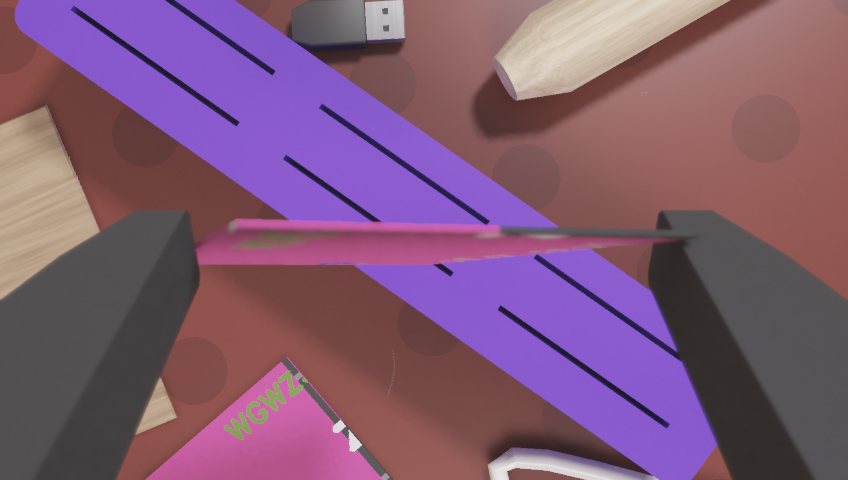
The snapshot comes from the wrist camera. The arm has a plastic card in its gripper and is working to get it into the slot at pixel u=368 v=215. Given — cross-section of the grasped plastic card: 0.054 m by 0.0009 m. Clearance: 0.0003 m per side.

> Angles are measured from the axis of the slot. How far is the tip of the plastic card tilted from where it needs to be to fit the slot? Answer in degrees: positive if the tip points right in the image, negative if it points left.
-23.1°

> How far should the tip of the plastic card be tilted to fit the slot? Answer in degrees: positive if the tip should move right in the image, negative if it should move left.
+23.1°

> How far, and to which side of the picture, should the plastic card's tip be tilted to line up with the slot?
23.1° to the right

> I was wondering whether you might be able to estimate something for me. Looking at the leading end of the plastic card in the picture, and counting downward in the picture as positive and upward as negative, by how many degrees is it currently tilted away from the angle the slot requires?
+3.4°

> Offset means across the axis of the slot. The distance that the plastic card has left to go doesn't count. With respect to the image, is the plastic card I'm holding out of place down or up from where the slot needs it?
down

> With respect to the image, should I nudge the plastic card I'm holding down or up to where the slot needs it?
up

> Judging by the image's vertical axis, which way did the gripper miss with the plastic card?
Down

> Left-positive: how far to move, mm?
-9.7 mm

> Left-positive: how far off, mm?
9.7 mm

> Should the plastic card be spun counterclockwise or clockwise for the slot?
Clockwise

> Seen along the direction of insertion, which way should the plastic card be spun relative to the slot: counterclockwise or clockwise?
It should be spun clockwise.
